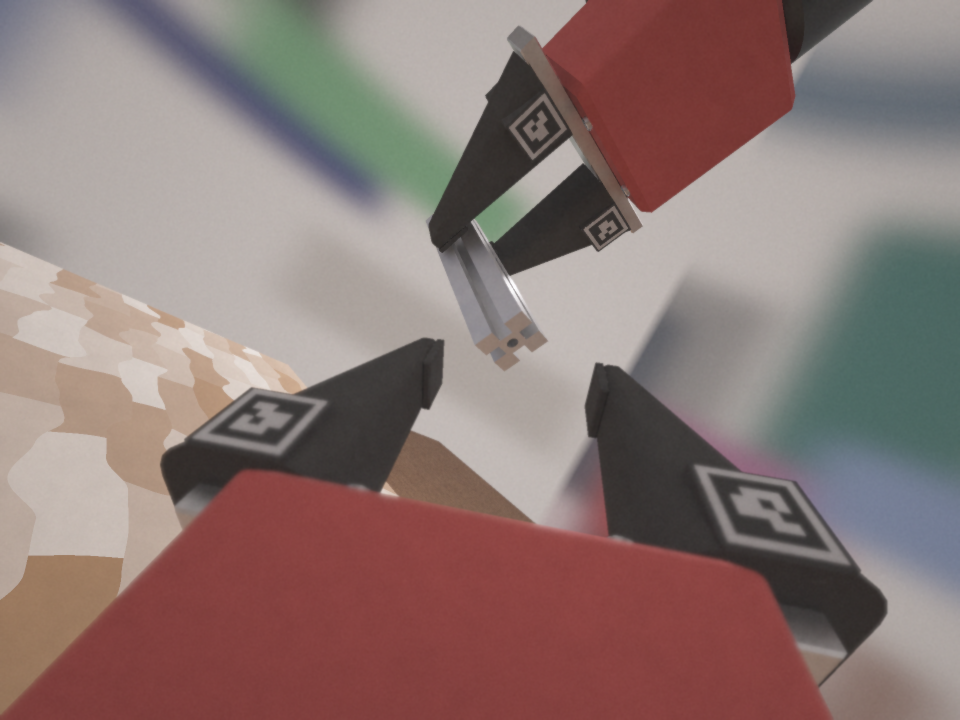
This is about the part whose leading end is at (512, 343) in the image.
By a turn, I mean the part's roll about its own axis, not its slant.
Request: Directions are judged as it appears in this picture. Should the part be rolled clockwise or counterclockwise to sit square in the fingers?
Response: Counterclockwise
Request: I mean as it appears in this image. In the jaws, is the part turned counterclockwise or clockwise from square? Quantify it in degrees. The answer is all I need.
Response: Clockwise, 5°
